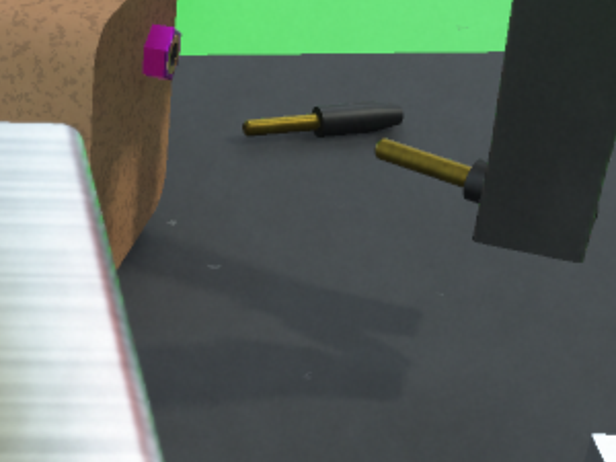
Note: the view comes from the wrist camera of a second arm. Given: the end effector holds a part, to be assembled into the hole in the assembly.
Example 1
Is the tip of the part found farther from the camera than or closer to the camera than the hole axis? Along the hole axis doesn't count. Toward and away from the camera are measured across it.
farther
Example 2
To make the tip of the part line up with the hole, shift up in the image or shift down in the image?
up
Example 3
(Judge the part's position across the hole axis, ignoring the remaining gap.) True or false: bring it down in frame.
False
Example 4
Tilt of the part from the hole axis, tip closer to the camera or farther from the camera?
farther
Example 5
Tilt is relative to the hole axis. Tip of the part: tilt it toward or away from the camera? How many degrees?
Toward, 16°
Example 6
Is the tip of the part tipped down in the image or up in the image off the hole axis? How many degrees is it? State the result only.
up, 8°
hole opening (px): (173, 54)
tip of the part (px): (378, 147)
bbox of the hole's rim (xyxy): [170, 42, 177, 66]
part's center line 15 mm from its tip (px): (456, 173)
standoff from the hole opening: 39.3 mm
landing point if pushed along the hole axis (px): (170, 109)
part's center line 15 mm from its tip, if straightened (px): (464, 163)
